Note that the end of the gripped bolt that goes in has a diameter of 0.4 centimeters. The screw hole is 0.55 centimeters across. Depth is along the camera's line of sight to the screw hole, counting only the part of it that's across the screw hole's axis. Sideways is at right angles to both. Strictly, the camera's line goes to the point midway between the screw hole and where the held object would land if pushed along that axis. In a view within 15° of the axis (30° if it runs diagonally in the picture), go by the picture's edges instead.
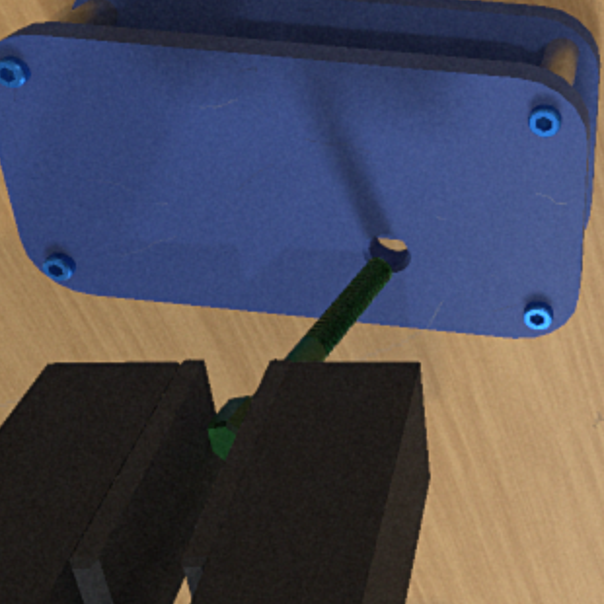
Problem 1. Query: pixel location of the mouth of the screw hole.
(386, 253)
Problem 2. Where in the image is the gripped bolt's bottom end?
(381, 268)
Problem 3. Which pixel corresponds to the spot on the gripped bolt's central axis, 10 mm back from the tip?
(332, 326)
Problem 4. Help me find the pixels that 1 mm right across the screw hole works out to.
7.3
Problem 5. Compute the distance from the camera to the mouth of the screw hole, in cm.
12.0 cm
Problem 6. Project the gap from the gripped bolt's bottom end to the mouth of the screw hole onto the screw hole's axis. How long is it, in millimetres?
2 mm
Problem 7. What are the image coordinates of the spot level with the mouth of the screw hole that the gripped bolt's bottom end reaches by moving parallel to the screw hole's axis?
(386, 257)
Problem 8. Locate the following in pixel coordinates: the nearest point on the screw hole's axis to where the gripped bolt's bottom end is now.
(381, 264)
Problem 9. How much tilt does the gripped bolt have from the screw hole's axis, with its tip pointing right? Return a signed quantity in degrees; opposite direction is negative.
+14
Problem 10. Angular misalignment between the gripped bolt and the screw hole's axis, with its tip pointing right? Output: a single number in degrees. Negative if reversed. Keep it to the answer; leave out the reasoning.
+14
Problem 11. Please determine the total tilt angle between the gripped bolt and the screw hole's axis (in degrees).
15°
